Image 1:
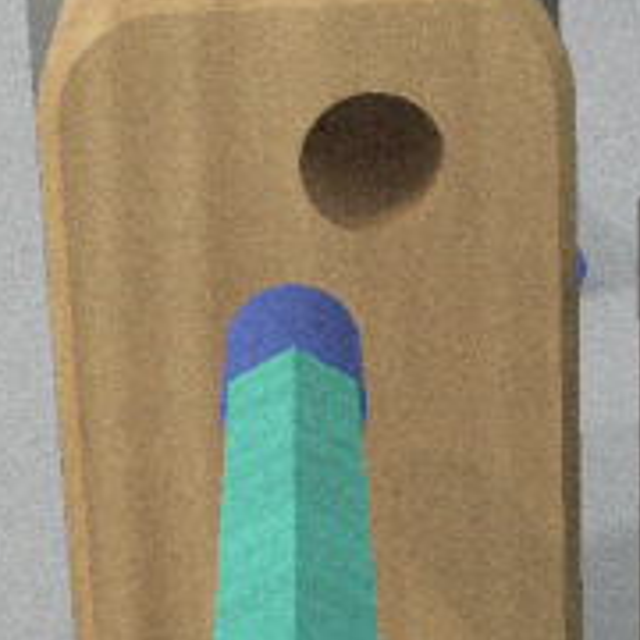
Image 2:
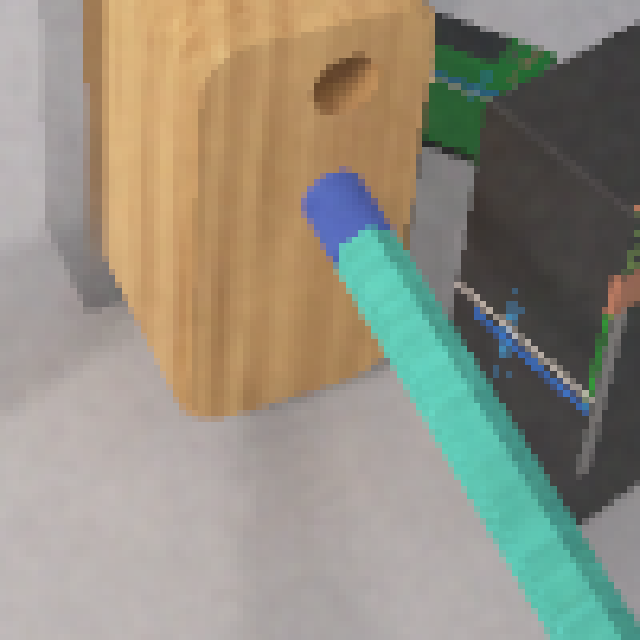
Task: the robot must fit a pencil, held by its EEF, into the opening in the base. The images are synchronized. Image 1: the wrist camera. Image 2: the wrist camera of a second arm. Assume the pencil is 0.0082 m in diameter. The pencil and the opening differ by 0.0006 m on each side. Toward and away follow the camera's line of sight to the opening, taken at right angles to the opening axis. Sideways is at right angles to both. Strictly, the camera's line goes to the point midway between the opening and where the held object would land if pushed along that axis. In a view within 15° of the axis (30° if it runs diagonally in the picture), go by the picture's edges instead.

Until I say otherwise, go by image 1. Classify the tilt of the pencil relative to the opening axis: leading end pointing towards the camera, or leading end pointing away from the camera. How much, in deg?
0°
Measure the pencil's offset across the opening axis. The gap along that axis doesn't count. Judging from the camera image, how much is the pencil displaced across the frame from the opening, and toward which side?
6 mm toward the left
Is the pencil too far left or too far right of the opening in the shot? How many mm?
Left, 6 mm
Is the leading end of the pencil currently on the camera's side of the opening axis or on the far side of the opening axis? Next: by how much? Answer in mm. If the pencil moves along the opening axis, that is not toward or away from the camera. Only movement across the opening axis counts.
Far side, 8 mm
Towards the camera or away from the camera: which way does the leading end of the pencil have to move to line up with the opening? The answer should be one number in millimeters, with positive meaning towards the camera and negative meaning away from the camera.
8
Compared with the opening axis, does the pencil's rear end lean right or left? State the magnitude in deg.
Left, 1°
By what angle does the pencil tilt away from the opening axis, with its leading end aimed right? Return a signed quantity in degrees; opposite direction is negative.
1
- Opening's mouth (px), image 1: (373, 164)
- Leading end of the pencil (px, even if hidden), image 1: (292, 343)
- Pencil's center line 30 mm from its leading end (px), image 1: (295, 581)
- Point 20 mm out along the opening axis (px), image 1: (396, 271)
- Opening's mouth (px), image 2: (346, 85)
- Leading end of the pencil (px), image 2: (329, 190)
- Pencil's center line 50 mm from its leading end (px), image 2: (521, 509)
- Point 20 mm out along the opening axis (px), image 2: (419, 191)
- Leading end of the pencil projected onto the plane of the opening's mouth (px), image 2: (300, 145)
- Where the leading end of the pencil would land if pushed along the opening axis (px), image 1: (288, 292)
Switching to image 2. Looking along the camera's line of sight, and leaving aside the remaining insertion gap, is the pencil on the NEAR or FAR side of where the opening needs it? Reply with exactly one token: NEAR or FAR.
FAR
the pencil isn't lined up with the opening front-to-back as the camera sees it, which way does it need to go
forward, toward the camera
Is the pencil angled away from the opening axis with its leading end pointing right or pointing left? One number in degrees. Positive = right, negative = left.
1
